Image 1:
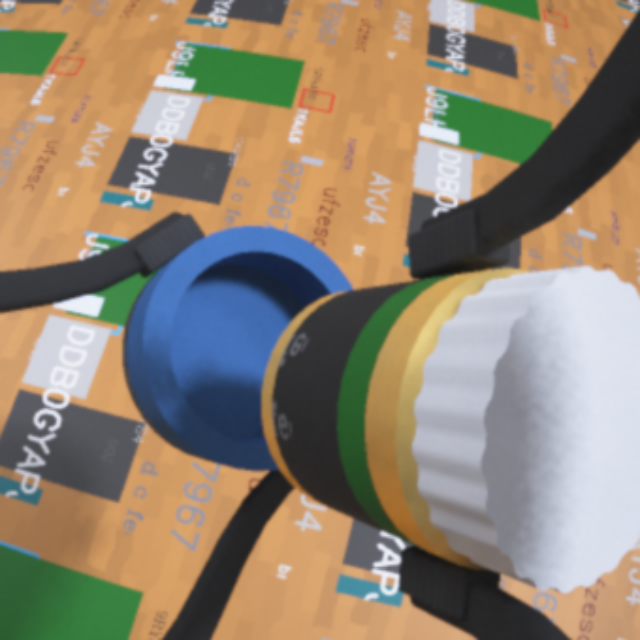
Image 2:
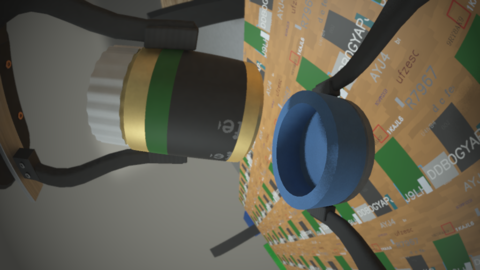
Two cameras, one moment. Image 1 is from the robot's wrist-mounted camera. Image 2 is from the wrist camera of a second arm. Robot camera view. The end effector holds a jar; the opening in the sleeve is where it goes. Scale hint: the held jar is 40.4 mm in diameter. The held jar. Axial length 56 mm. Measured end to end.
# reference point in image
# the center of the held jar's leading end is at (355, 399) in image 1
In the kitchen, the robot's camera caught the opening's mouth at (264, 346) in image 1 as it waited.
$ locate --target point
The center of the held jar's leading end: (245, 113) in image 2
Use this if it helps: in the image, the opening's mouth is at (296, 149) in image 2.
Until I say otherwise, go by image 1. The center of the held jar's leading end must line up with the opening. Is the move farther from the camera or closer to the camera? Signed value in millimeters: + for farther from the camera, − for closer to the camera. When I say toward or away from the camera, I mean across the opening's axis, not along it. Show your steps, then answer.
Image 1: leading end at (355, 399), opening at (264, 346)
Image 2: leading end at (245, 113), opening at (296, 149)
Let g be the gap along the axis, d the offset away from image 1's camera, and s the offset downward in image 1
s ≈ 12.2 mm
In image 1 it looks 15.0 mm out along the axis: 0.4 g + 0.91 d - 0.1 s = 15.0
In image 2 it looks 21.0 mm out along the axis: 0.85 g + 0.46 d - 0.27 s = 21.0
Solving: g = 24.8 mm, d = 6.9 mm
Final answer: -6.9
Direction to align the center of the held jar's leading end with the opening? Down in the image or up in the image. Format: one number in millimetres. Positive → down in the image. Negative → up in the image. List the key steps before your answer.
Leading end at (355, 399), opening at (264, 346)
Gap along the axis ≈ 24.9 mm
Pushed straight in, it lands at (297, 400)
Its miss has a component of 55.9 px down in the image
Scale that way ≈ 4.59 px/mm
Offset = 55.9 / 4.59 = 12.2 mm
Final answer: -12.2
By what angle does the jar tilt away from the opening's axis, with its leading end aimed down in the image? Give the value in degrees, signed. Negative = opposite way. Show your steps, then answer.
Leading end at (355, 399)
50 mm back along its center line: (560, 427)
If it were straight, that would be at (558, 398)
The difference has a component of 29.4 px down in the image
At about 8.15 px/mm, that's 29.4 / 8.15 = 3.6 mm
Its rear end leans asin(3.6 / 50) = 4° that way, so its leading end points up in the image
Final answer: -4
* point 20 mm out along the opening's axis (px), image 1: (305, 338)
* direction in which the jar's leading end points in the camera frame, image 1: [-0.27, -0.05, 0.96]
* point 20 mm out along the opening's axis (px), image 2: (255, 147)
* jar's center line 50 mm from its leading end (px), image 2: (123, 95)
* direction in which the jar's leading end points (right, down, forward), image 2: [0.95, 0.13, 0.29]
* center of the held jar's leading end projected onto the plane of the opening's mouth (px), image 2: (297, 118)
